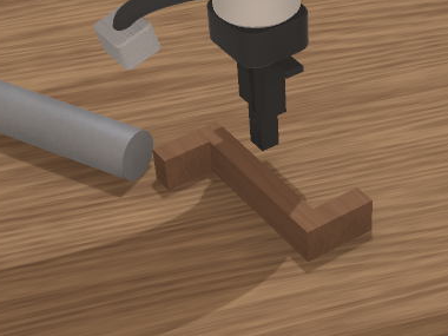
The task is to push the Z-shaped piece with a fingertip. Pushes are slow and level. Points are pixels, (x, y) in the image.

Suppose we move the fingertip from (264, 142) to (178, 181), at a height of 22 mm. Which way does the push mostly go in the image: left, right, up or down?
left

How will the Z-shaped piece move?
It slides, and turns counterclockwise by about 40° (seen from above).
